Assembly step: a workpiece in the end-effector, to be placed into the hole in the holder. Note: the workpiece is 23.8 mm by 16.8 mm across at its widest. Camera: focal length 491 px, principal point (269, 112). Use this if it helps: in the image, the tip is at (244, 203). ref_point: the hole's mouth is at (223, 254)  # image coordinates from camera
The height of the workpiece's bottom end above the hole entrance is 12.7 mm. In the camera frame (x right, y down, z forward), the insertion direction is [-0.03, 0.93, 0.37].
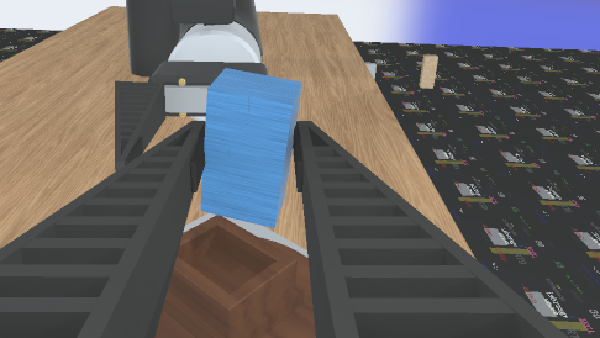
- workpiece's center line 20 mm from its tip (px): (249, 150)
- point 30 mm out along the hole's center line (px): (222, 169)
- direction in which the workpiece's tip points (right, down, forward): [-0.11, 0.89, 0.45]
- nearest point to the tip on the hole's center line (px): (223, 220)
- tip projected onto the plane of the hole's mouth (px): (243, 236)

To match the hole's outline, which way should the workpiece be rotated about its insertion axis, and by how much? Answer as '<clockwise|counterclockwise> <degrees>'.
clockwise 30.0

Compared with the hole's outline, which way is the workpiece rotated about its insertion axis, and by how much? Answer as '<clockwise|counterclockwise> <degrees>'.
counterclockwise 30.0

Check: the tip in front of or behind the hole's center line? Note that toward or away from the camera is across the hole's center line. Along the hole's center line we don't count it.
behind

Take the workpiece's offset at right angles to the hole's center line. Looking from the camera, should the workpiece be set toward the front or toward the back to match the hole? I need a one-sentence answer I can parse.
It should be set toward the front.

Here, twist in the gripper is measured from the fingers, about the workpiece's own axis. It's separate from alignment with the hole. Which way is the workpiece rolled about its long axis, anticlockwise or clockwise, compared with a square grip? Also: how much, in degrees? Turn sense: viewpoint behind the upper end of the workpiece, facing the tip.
12.0° clockwise

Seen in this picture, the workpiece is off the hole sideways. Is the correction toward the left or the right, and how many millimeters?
Toward the left, 6.6 mm

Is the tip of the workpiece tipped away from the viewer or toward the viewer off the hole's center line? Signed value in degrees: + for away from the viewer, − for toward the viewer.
5.4

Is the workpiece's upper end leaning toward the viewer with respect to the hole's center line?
yes

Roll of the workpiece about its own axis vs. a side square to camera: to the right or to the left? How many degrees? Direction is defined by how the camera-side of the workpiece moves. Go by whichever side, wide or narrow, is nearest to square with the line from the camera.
11.2° left
